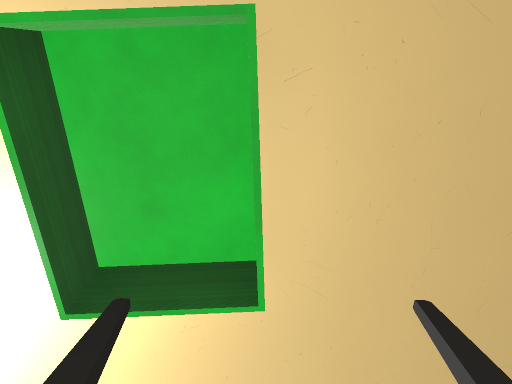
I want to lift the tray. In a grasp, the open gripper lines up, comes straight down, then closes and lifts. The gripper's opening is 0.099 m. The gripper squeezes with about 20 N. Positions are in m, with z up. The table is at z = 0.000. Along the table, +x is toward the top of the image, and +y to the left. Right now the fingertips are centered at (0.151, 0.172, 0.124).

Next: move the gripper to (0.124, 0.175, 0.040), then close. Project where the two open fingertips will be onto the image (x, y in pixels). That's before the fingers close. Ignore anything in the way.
(175, 244) and (338, 246)

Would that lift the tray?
Yes.

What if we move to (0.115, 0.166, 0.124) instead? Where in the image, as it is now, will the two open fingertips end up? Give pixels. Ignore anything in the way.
(158, 377) and (412, 377)

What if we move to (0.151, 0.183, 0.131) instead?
(87, 318) and (389, 319)
